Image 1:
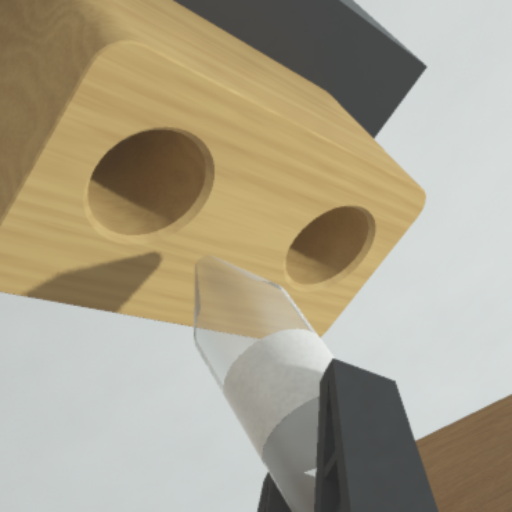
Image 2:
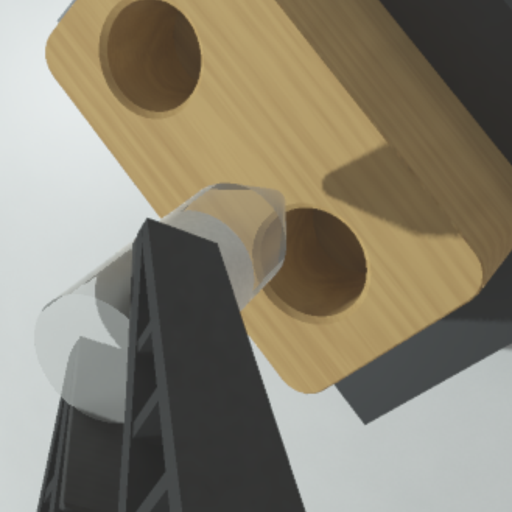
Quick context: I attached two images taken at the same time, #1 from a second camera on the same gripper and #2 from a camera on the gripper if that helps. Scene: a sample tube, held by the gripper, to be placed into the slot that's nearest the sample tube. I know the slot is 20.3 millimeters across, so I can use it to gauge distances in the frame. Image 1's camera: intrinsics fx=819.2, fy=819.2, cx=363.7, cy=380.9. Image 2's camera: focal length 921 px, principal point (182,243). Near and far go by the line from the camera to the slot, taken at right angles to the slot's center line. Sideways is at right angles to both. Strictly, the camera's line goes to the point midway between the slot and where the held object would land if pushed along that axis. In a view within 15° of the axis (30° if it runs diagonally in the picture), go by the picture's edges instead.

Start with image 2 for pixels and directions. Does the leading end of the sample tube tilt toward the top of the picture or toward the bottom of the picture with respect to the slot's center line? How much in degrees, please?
5° up

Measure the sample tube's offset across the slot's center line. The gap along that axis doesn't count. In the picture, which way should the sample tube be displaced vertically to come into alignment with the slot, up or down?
Down
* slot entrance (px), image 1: (151,188)
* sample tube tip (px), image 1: (206,265)
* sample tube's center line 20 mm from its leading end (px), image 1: (255,341)
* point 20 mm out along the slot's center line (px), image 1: (208,266)
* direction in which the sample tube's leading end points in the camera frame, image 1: [-0.50, -0.68, 0.54]
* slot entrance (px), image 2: (309,264)
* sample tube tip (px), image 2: (273,201)
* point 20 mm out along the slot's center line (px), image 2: (257,306)
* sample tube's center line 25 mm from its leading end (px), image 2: (205,261)
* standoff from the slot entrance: 8 mm
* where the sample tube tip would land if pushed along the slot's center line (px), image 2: (293,188)
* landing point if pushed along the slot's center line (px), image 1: (186,237)
